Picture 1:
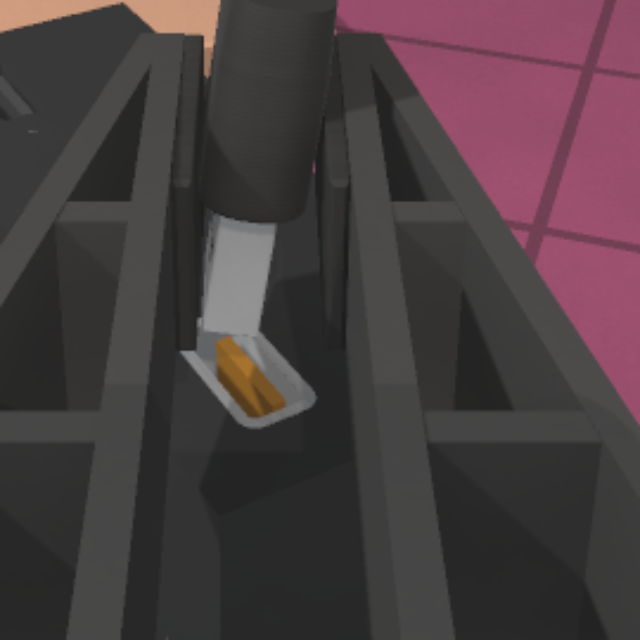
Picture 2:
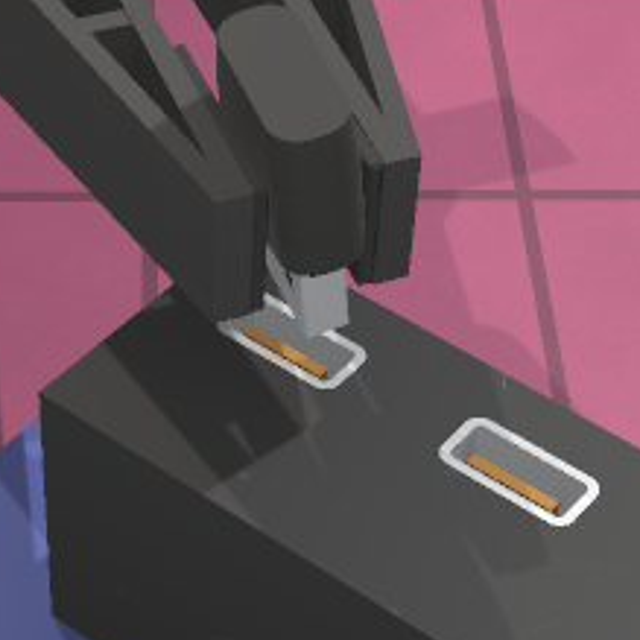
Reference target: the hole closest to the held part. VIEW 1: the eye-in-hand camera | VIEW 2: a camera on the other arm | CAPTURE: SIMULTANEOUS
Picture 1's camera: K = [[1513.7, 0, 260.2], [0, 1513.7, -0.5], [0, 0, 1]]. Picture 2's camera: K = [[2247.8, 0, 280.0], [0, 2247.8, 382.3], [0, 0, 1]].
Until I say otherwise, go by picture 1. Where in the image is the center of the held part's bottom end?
x=230, y=294
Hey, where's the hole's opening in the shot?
x=240, y=365
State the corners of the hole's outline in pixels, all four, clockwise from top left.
x=179, y=334, x=231, y=315, x=306, y=399, x=251, y=421
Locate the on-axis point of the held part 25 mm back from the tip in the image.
x=275, y=18
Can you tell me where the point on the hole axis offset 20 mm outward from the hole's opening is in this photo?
x=240, y=164
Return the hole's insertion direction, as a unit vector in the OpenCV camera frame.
[0.00, 0.90, 0.44]
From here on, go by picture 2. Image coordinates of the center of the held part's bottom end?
x=304, y=288
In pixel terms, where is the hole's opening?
x=291, y=339
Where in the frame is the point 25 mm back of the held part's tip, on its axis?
x=286, y=105
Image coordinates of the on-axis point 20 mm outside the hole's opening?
x=299, y=184
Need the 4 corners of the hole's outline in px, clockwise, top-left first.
x=224, y=324, x=257, y=297, x=358, y=354, x=326, y=383
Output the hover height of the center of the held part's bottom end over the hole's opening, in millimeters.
7 mm
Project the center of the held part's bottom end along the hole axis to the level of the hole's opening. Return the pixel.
x=301, y=341
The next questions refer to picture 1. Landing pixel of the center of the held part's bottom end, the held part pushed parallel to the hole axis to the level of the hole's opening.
x=230, y=361
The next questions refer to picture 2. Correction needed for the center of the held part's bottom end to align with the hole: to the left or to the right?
left
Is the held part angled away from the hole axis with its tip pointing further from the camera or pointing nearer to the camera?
further
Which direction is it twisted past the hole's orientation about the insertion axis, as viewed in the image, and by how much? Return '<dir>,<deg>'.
clockwise,30
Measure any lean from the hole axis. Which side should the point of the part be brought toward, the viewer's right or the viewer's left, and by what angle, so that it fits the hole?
The viewer's left, 6°
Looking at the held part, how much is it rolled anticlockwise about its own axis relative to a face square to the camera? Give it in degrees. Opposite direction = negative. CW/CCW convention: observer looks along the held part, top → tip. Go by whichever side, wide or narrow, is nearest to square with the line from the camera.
+18
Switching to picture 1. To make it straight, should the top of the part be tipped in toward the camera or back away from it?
It should be tipped 4 degrees in toward the camera.
